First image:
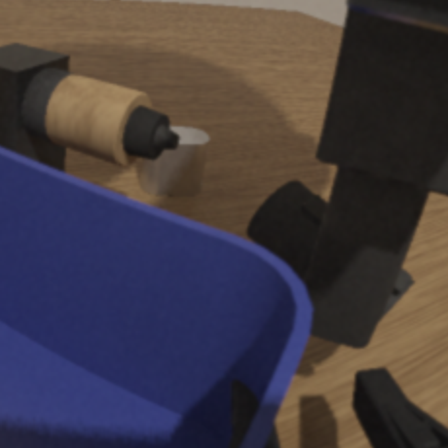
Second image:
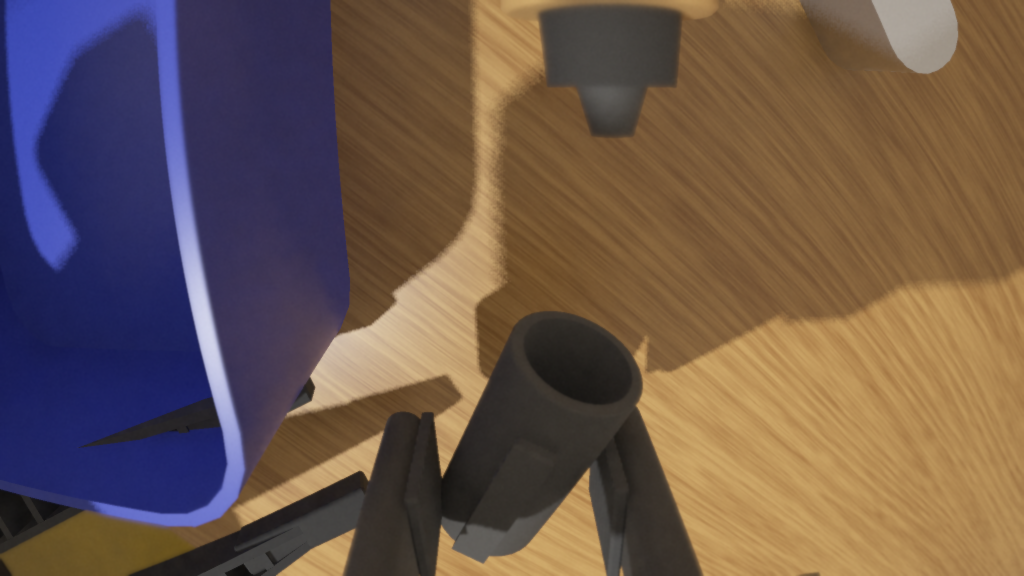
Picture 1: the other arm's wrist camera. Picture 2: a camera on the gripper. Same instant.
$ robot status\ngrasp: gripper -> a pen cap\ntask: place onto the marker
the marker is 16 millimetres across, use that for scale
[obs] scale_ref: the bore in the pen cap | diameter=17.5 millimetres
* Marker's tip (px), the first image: (176, 142)
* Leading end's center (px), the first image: (273, 208)
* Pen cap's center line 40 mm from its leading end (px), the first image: (378, 304)
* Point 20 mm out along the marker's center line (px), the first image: (239, 160)
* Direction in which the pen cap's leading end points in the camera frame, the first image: [-0.63, -0.56, 0.54]
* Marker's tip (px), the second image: (612, 135)
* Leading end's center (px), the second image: (579, 359)
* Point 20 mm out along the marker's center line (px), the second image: (611, 301)
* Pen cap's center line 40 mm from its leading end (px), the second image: (493, 499)
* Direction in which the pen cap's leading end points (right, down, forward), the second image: [0.34, -0.76, -0.56]
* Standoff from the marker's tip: 33.0 mm
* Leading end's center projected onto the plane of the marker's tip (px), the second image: (578, 128)
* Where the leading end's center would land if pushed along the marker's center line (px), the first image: (168, 176)
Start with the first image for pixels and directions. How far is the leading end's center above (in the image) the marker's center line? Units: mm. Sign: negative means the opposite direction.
-10.3
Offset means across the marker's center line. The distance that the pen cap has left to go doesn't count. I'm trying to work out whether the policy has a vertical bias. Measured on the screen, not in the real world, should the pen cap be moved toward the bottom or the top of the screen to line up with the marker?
Top
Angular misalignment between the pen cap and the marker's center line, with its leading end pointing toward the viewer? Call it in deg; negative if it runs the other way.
-13
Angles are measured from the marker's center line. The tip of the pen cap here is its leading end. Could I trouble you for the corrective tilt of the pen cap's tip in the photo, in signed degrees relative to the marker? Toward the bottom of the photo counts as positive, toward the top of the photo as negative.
+24°
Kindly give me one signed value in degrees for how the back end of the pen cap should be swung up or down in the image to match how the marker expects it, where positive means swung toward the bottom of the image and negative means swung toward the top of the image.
-24°
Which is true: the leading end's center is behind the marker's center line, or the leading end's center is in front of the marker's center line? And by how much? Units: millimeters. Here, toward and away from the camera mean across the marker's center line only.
Behind, 2.3 mm
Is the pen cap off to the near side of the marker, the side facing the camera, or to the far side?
far
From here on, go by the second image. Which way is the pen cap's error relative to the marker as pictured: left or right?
Left
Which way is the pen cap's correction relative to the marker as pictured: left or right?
Right
